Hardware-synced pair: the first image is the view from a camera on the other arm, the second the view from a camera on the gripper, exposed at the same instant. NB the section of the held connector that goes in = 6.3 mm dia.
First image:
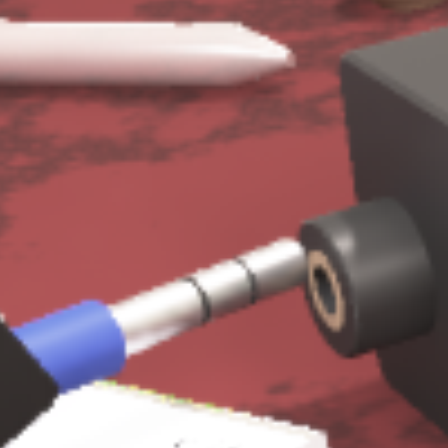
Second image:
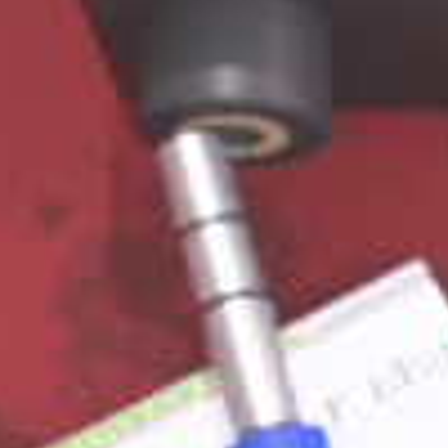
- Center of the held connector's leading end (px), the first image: (297, 260)
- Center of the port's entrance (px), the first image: (325, 290)
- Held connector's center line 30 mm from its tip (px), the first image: (102, 337)
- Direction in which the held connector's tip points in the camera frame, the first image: [0.63, -0.28, 0.72]
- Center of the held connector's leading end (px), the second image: (186, 141)
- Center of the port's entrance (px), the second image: (231, 136)
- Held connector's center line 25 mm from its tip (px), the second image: (257, 390)
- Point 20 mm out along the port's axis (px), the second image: (224, 341)
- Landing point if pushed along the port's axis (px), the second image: (187, 123)
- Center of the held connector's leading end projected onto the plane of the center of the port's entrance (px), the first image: (310, 256)
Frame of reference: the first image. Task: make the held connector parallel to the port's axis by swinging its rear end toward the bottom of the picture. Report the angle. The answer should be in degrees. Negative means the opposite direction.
-4.3
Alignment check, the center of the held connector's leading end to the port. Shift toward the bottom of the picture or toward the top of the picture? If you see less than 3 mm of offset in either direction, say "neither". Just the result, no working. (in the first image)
Down
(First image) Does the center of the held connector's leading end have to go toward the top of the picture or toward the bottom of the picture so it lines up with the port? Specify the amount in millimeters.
Down, 4.7 mm
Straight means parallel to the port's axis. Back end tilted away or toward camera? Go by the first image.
toward
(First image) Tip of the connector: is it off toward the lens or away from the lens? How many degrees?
Away from the lens, 16.9°
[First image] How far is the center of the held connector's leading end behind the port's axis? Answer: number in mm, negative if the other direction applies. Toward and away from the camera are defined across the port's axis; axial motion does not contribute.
1.8
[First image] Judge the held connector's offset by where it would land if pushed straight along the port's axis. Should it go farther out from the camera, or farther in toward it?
Farther in toward the camera, 1.8 mm.
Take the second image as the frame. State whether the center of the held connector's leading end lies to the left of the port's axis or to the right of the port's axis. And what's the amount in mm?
Left, 4.1 mm
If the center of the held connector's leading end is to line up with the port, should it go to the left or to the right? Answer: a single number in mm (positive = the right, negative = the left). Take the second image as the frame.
4.1
